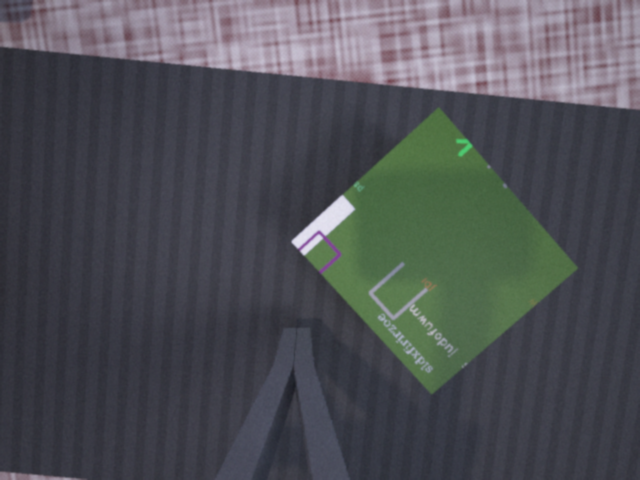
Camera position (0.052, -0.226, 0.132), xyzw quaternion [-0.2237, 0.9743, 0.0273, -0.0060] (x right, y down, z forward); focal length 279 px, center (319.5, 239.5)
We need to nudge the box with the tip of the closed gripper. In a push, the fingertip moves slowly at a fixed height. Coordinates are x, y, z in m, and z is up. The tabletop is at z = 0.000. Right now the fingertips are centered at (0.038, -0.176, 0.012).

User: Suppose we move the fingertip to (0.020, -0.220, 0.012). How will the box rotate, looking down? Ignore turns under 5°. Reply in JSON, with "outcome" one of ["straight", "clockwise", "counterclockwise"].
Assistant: {"outcome": "straight"}
